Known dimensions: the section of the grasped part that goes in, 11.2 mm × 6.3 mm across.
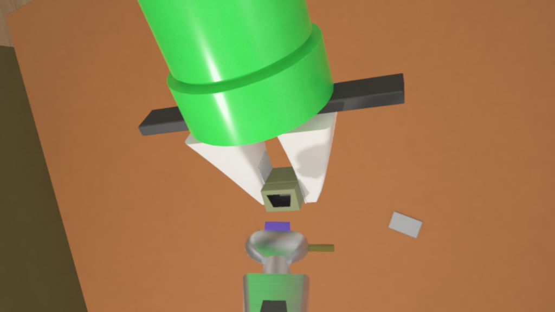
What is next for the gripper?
Tilt the grasped part's rear end 9° left and 18° farther from the camera, pivoting on its tip. Turn it 13° counterclockwise, as seen from its rear end. Move the grasped part 4 mm left. Then push it straight in.
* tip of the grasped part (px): (277, 227)
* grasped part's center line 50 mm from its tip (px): (276, 291)
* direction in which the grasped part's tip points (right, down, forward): [0.01, -0.27, 0.96]
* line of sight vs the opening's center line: 38°
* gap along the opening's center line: 19 mm
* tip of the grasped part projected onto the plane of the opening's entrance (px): (287, 203)
